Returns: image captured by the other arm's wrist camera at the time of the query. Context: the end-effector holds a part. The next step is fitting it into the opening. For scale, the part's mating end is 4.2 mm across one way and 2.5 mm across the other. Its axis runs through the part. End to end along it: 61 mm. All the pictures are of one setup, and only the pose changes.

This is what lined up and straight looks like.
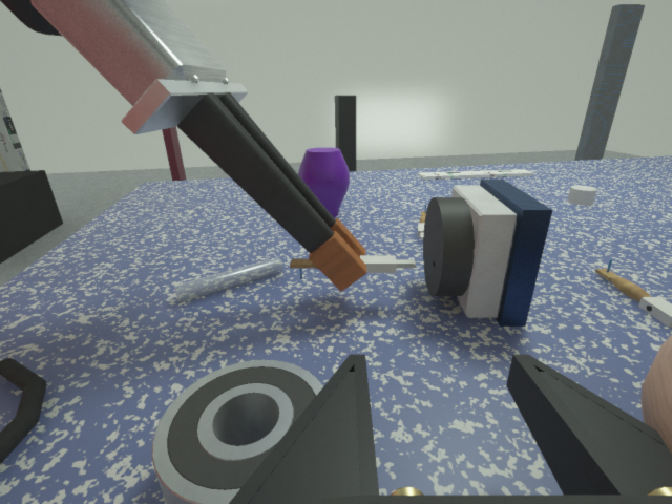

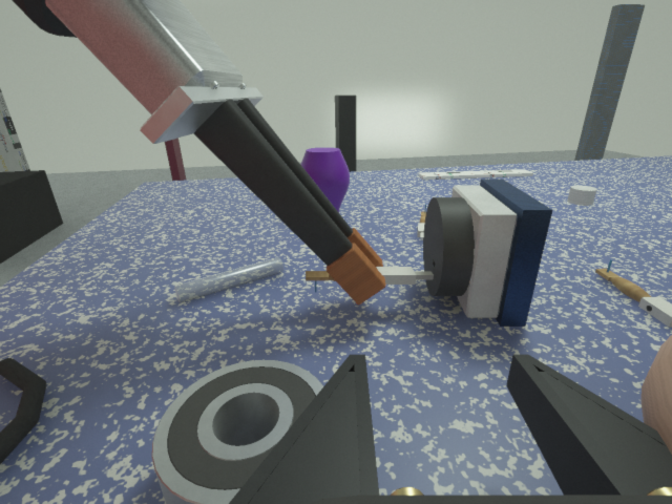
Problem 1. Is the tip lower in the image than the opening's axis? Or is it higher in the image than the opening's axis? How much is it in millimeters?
5.4 mm lower

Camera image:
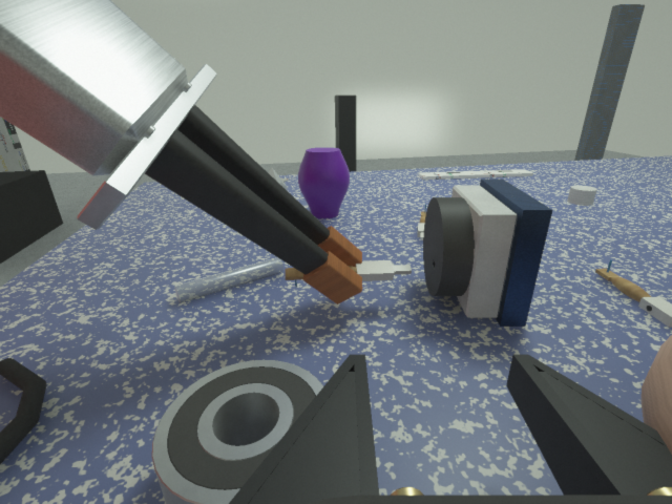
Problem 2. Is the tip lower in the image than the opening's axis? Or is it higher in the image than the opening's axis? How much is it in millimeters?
2.6 mm lower

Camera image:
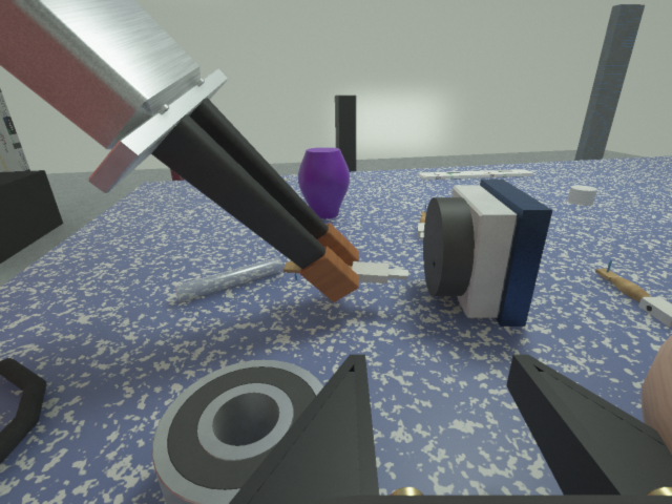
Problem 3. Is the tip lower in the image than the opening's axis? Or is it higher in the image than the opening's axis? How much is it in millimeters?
5.2 mm lower

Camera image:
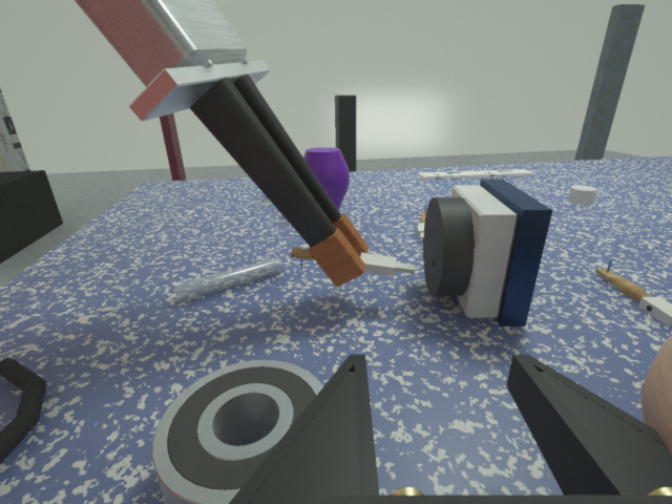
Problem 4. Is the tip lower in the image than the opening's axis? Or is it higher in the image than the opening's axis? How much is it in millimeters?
2.6 mm lower

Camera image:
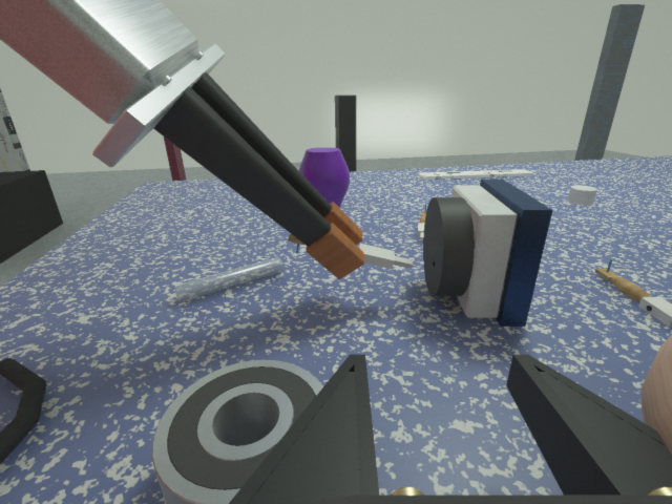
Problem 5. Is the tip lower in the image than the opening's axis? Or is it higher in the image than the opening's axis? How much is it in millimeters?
0.0 mm

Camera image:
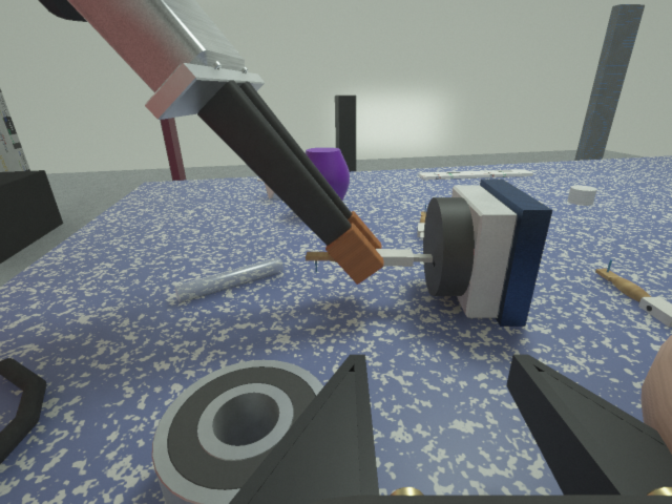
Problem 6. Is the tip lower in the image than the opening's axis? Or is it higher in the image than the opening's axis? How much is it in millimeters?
3.0 mm higher

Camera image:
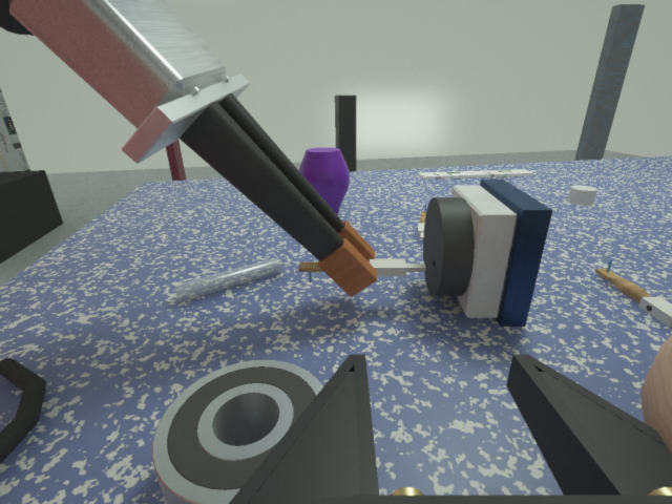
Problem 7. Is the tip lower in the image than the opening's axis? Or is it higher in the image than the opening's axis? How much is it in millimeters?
1.7 mm lower
